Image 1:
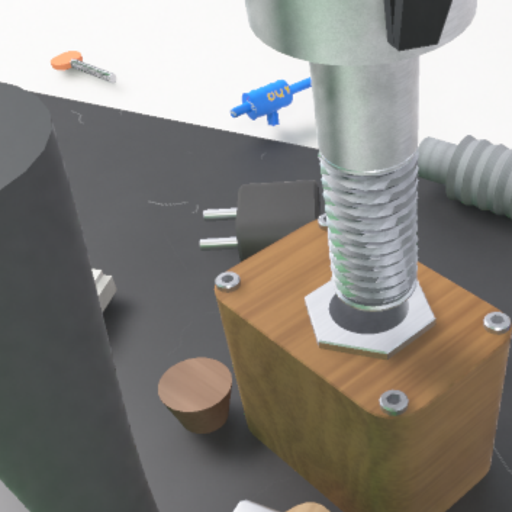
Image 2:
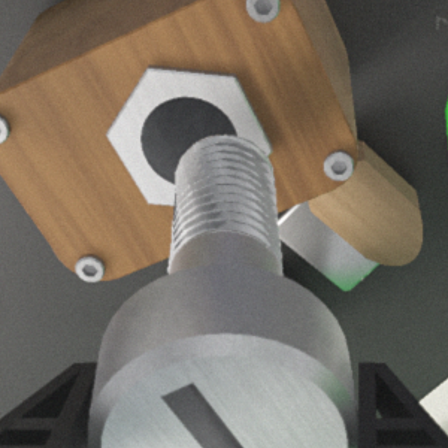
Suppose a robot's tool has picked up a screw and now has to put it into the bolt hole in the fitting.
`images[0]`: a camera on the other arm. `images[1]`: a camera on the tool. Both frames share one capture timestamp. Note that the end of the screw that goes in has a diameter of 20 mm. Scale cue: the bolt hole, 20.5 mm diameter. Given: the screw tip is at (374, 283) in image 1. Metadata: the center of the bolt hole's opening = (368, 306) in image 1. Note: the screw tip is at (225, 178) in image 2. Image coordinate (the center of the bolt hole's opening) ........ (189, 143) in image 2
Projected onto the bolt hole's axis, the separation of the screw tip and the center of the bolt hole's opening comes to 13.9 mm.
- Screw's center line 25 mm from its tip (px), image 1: (370, 192)
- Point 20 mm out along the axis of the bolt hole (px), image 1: (366, 241)
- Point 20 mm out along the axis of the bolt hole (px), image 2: (181, 187)
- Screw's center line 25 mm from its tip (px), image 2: (225, 244)
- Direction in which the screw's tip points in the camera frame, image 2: [-0.10, -0.65, 0.76]
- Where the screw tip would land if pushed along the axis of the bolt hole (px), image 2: (229, 148)
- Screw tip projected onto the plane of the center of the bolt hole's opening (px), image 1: (376, 328)
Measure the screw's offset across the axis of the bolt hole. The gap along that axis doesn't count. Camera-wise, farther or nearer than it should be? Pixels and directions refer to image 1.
Nearer
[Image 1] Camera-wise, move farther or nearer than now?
Farther
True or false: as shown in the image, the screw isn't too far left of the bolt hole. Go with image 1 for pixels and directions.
True
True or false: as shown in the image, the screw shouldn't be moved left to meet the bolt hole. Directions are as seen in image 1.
False
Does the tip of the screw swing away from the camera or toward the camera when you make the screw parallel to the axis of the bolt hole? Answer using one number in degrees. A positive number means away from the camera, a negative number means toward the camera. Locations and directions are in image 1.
-3
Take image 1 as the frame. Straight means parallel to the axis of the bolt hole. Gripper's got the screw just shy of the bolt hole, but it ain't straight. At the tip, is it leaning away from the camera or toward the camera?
Away
